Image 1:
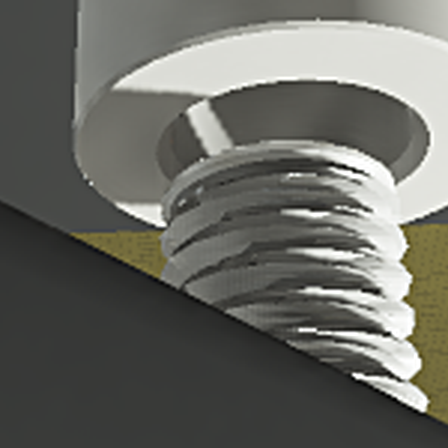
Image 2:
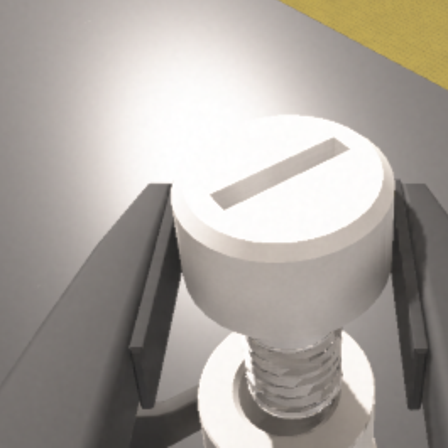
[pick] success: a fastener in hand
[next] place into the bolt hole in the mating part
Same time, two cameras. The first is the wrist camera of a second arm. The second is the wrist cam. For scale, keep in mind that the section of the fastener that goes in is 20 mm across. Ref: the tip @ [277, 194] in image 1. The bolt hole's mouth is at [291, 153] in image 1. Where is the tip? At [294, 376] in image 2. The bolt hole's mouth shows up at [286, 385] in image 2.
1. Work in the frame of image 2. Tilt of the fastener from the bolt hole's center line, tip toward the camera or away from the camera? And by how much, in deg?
1.2 deg toward
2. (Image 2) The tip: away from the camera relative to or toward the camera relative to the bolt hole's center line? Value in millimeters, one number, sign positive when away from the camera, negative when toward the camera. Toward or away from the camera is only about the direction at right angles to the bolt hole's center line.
0
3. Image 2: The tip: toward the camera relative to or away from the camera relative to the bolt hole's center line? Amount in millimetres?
0 mm
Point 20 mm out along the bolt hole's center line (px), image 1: [305, 384]
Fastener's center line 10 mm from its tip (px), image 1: [286, 306]
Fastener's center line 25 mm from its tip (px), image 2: [289, 289]
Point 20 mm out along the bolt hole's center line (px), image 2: [283, 320]
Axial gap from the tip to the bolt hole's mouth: 3 mm
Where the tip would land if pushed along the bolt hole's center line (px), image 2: [295, 386]
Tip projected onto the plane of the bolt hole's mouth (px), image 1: [275, 160]
